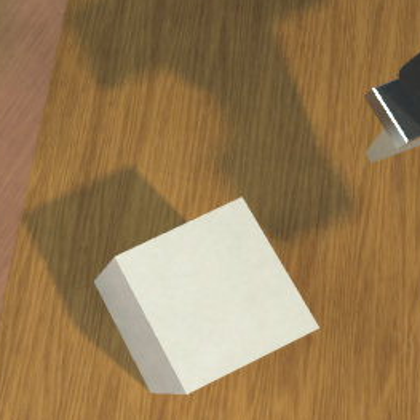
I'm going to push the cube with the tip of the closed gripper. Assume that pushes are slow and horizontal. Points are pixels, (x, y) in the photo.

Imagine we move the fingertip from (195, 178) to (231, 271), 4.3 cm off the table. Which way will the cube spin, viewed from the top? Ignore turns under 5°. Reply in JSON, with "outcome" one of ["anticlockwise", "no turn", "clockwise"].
{"outcome": "clockwise"}
